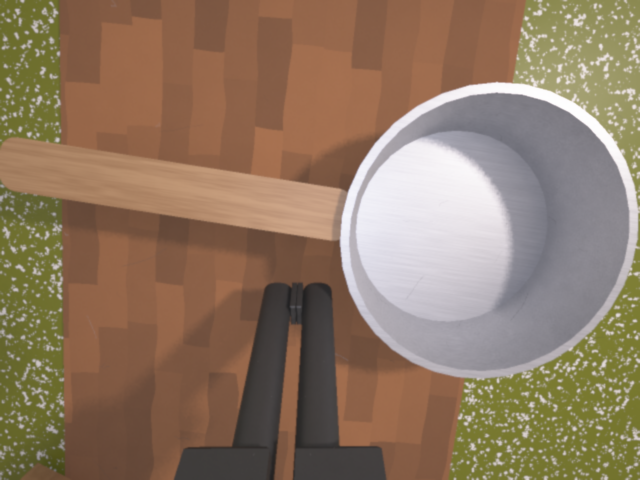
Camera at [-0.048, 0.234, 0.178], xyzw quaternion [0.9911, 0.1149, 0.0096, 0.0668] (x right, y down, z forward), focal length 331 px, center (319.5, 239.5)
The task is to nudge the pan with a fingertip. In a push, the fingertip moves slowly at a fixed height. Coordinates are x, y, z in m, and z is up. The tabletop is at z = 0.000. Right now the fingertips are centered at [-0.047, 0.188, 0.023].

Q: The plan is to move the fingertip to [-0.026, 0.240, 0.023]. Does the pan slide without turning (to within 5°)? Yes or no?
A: No

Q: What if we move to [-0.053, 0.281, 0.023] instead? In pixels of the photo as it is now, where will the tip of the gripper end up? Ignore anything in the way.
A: [332, 90]

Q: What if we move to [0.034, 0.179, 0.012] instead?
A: [445, 334]

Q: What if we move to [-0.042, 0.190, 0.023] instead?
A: [309, 288]

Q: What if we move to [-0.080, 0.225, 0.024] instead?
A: [247, 199]
